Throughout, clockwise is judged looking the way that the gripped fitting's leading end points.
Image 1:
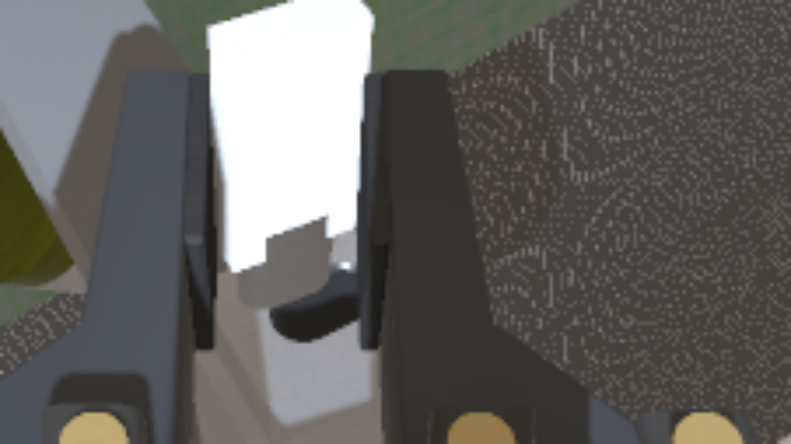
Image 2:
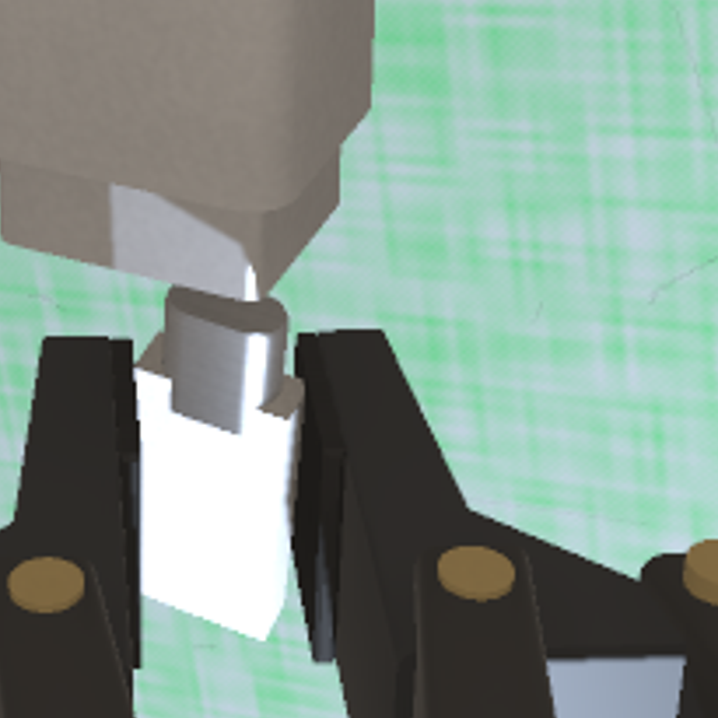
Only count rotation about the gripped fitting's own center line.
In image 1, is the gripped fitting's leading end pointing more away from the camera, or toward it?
Away
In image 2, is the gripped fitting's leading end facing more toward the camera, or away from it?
Toward
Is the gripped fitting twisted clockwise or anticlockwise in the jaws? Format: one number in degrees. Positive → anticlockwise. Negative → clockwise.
28
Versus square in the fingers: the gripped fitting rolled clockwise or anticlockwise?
Anticlockwise
